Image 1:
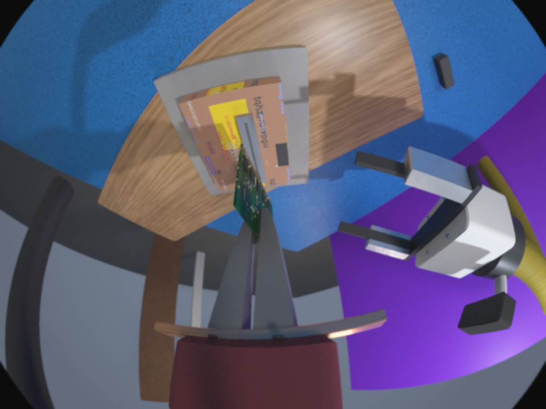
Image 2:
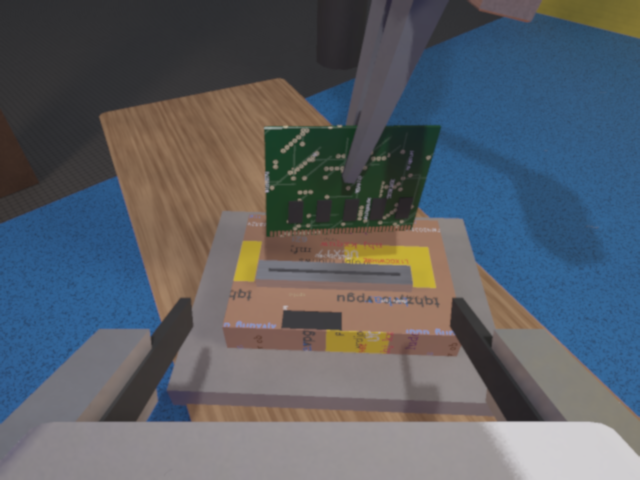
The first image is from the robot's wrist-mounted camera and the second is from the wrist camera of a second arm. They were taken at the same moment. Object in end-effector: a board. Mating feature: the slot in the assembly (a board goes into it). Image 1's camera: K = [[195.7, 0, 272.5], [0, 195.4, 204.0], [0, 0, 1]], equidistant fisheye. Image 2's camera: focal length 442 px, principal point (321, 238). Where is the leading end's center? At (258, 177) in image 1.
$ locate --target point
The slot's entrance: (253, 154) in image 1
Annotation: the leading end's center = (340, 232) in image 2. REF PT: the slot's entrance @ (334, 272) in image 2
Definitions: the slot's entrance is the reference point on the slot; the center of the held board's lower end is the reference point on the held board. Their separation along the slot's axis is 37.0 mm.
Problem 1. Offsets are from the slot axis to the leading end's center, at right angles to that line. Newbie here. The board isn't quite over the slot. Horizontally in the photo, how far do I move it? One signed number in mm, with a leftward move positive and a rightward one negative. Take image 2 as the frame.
+2 mm
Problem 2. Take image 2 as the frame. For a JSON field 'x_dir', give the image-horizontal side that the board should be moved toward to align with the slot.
left
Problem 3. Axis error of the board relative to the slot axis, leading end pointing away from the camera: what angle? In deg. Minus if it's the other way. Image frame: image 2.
0
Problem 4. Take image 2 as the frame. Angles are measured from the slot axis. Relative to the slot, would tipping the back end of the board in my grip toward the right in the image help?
No
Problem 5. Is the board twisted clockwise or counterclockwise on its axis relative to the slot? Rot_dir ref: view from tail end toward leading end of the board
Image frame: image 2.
Counterclockwise
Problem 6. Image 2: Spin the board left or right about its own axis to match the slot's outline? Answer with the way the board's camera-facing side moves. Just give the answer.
Left
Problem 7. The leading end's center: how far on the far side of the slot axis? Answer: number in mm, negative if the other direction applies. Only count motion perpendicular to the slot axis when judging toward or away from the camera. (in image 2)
-5
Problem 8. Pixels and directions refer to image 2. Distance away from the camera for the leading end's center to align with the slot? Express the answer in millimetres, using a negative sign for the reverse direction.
5
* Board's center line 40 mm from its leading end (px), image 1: (258, 212)
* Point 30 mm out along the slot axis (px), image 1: (253, 174)
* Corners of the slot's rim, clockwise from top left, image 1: (244, 123), (247, 123), (260, 179), (258, 179)
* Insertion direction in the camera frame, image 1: [-0.06, -0.81, 0.59]
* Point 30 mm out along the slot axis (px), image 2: (336, 235)
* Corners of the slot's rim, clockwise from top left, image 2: (269, 268), (399, 272), (399, 276), (269, 271)
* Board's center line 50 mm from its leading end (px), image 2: (351, 152)
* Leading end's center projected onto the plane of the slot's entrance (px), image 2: (337, 279)
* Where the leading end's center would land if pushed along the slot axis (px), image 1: (258, 152)
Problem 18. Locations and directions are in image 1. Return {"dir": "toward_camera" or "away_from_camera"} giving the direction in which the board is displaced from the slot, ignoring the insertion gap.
{"dir": "toward_camera"}
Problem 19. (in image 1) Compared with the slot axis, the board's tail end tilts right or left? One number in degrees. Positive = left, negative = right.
1
